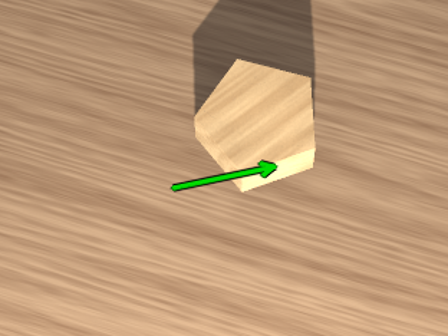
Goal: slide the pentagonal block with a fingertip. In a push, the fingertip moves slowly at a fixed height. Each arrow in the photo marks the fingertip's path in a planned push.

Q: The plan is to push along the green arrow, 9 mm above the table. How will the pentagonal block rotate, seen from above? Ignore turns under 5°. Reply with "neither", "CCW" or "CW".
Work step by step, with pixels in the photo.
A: The push goes from [174, 187] to [273, 166].
In the photo, it goes mostly right.
The center of mass is at [259, 124].
The push's line passes below the center of mass.
Pushing right, below the center of mass, turns it counterclockwise.
Answer: CCW
